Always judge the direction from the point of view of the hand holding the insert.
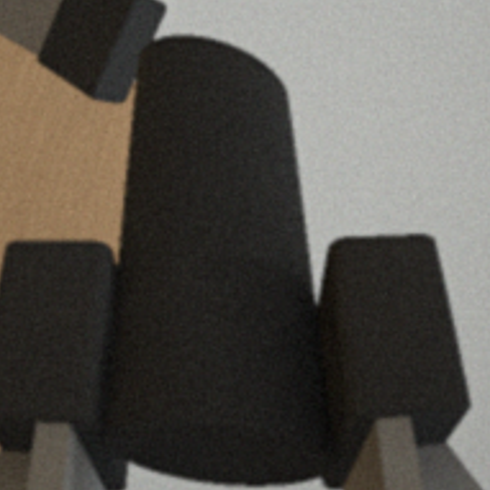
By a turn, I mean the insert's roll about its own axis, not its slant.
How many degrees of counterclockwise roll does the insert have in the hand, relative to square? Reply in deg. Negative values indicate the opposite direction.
-31.5
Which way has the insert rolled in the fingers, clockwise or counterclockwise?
clockwise
